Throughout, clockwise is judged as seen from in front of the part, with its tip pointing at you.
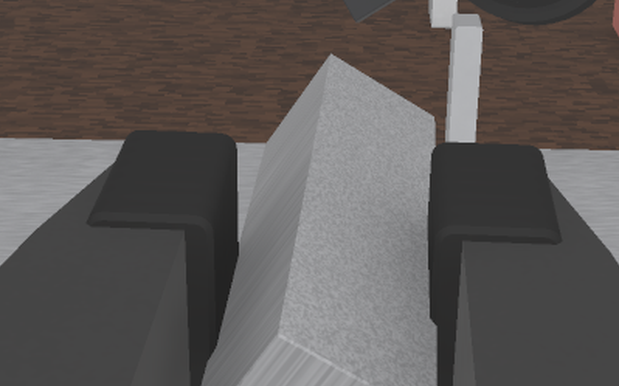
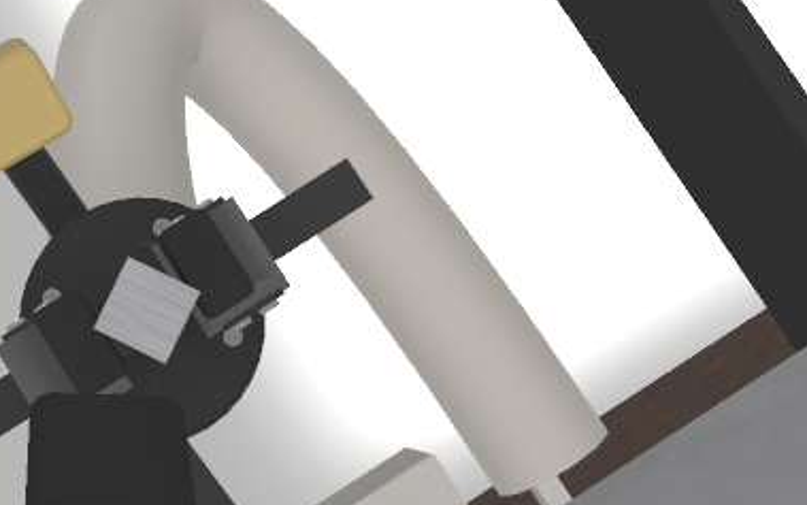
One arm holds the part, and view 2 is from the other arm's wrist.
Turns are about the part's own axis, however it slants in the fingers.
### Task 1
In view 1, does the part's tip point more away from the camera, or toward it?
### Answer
away
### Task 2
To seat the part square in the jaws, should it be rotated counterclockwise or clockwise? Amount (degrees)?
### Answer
32° clockwise
